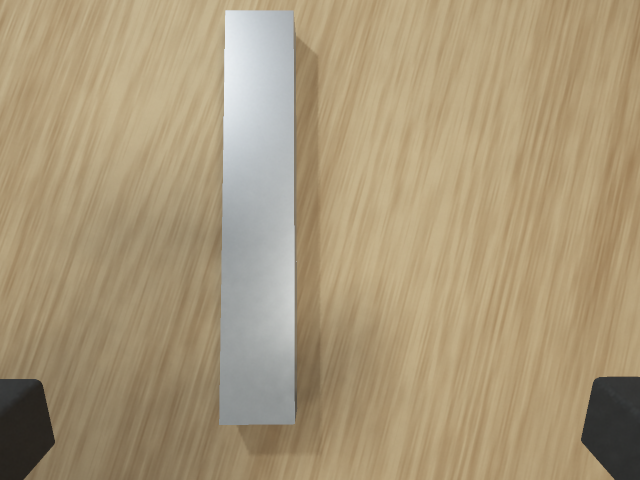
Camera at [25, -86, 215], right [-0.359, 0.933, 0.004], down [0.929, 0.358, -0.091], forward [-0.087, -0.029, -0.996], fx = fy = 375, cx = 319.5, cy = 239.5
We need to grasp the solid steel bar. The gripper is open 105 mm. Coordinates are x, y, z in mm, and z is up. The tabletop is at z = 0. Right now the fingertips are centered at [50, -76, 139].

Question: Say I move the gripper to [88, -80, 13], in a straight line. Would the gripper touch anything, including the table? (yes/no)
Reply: no

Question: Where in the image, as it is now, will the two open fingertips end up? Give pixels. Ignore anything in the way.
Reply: [185, 390] and [386, 390]
